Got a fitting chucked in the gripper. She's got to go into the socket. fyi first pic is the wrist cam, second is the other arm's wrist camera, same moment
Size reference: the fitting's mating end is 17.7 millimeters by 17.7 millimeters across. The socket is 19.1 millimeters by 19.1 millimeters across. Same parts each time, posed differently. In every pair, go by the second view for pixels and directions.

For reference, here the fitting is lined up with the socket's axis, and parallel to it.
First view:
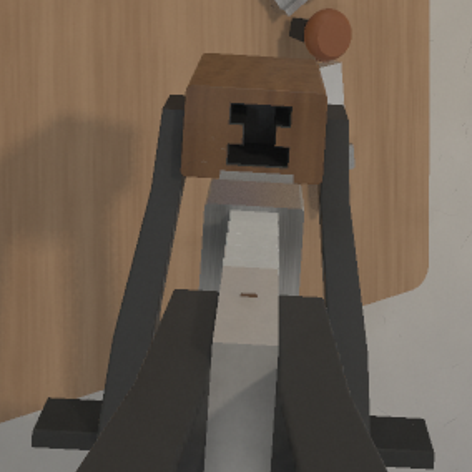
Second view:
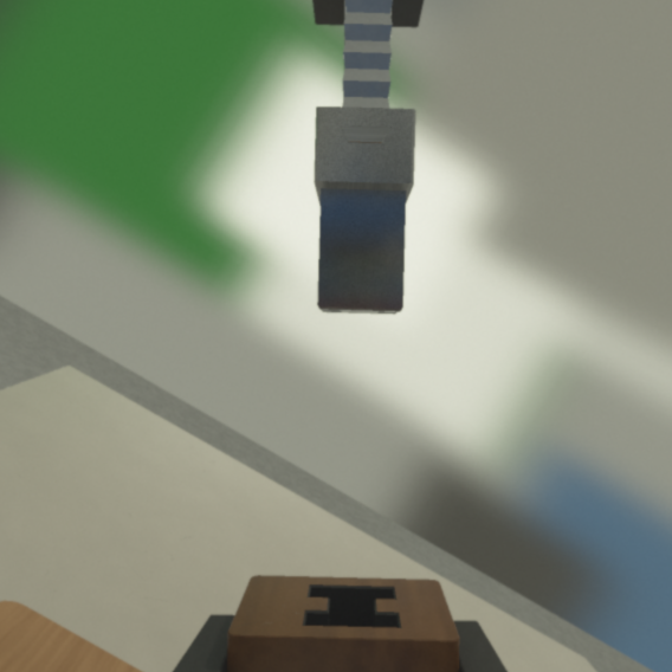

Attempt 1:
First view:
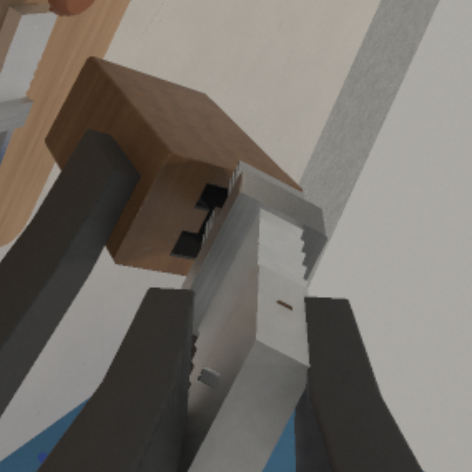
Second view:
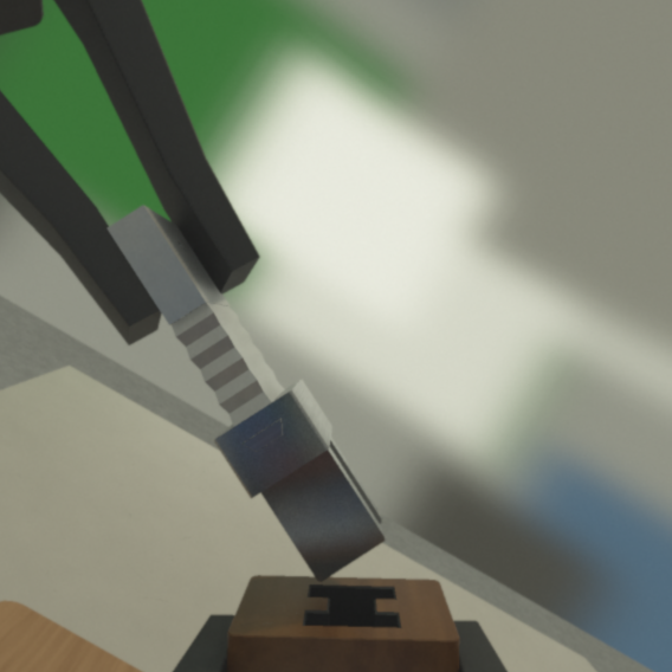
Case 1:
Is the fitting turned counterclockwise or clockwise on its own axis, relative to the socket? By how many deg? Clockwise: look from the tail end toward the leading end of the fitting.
0°
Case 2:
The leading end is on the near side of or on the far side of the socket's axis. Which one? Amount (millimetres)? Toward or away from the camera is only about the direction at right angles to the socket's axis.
far side, 10.5 mm
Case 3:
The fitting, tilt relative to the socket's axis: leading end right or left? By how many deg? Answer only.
right, 34°
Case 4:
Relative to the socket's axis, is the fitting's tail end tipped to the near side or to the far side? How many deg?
near side, 1°
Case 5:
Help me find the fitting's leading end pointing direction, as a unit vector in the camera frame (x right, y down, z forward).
[0.54, 0.84, 0.00]

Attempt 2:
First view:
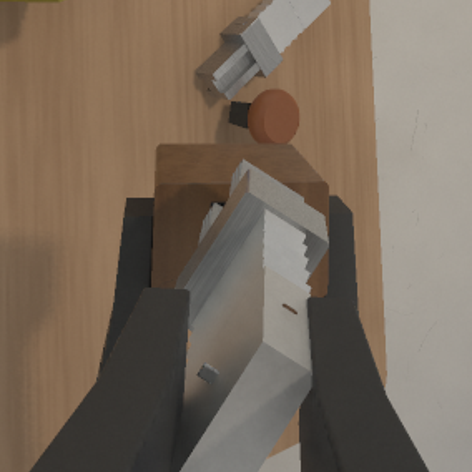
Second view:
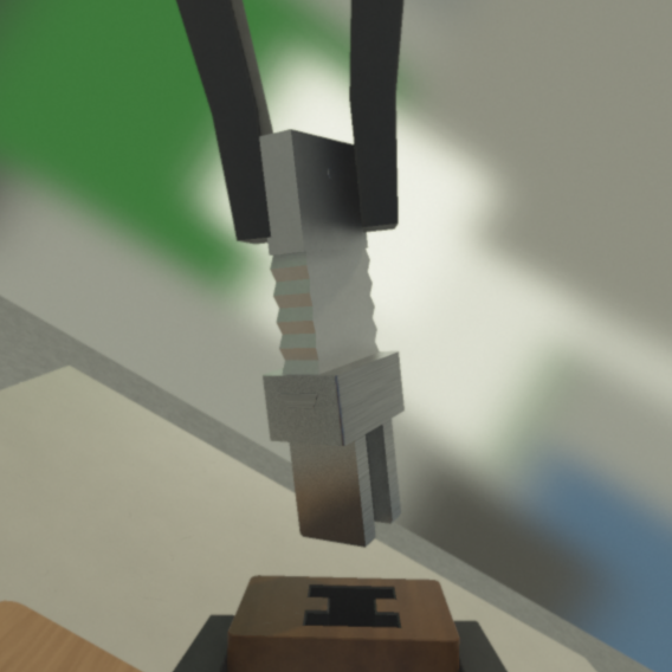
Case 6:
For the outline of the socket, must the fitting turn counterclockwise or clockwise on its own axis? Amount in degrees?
counterclockwise, 31°
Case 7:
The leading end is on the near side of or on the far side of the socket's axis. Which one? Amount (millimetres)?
far side, 11.6 mm
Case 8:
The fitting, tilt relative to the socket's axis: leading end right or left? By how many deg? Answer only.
right, 7°
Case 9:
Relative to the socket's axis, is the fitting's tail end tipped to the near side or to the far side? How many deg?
near side, 7°
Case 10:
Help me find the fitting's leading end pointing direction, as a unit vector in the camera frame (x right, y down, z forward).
[0.10, 0.99, 0.10]

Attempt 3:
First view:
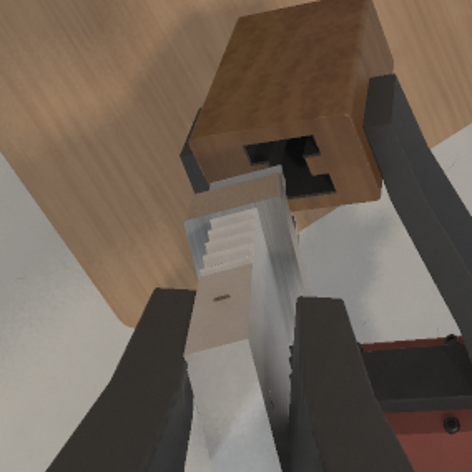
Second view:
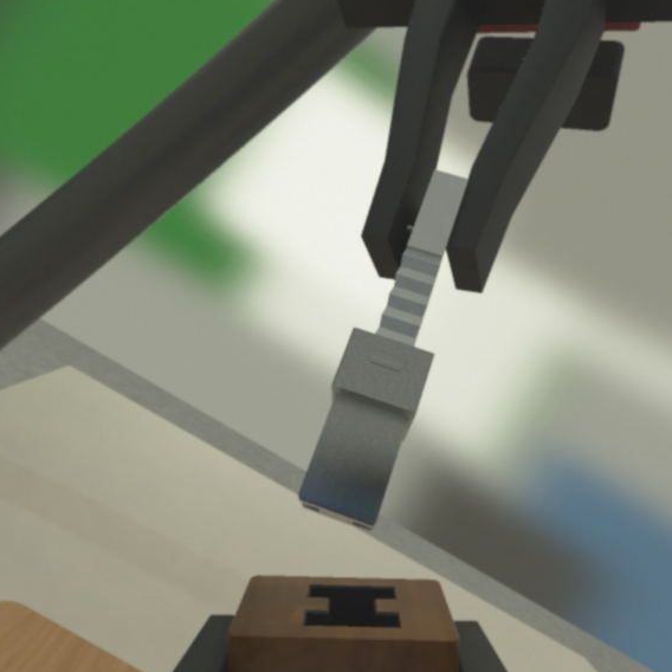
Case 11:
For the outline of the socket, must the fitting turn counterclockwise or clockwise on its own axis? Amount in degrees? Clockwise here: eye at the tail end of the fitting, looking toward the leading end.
counterclockwise, 3°
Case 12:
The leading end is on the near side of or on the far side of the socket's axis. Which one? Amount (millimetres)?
far side, 5.0 mm
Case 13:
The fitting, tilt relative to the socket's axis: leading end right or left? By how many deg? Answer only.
left, 18°
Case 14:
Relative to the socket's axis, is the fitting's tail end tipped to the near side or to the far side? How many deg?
far side, 22°
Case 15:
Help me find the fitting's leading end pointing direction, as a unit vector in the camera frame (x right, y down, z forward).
[-0.33, 0.87, -0.37]

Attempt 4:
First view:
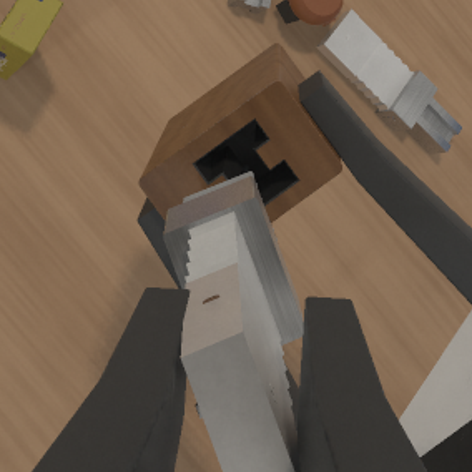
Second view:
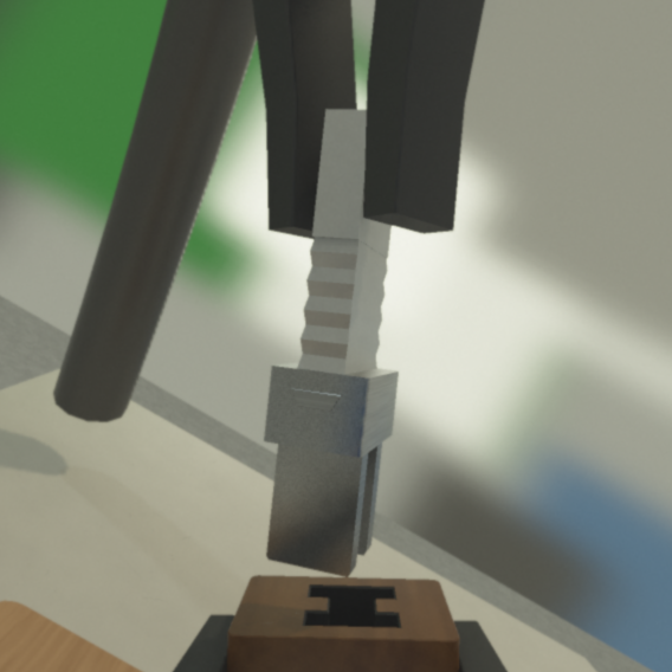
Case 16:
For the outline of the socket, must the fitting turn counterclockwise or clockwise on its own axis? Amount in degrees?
counterclockwise, 16°
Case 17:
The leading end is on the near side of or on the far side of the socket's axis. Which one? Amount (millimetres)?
near side, 3.6 mm
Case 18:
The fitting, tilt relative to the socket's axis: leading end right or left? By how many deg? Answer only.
left, 5°
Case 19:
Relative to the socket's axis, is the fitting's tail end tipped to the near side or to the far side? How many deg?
near side, 1°
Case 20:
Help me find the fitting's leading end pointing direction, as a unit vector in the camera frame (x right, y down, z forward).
[-0.11, 0.99, 0.00]
